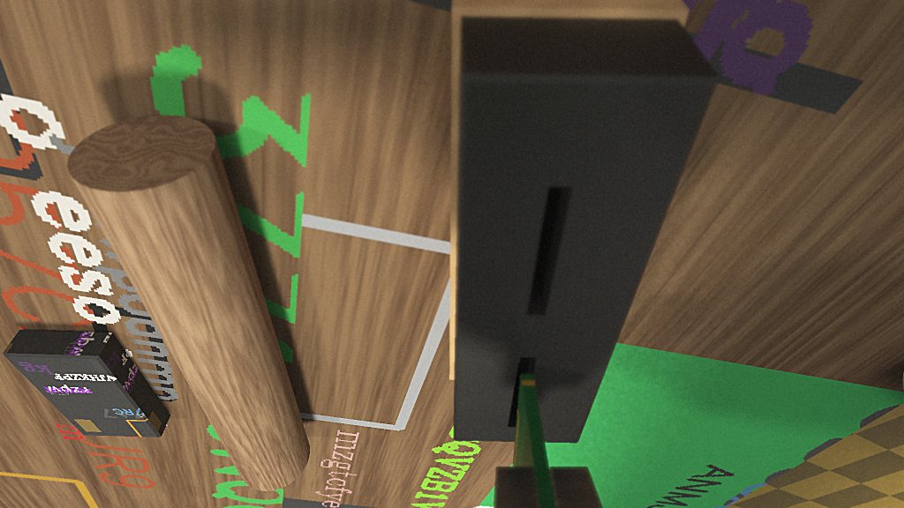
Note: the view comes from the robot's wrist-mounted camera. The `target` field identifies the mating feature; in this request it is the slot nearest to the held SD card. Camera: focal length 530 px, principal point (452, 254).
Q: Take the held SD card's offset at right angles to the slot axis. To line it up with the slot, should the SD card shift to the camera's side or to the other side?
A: the camera's side

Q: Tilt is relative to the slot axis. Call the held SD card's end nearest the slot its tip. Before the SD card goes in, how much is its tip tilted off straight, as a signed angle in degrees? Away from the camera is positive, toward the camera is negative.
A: +13°

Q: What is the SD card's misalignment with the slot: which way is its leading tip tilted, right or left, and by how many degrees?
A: Left, 2 degrees

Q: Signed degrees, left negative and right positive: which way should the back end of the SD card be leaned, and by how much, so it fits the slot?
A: -2°
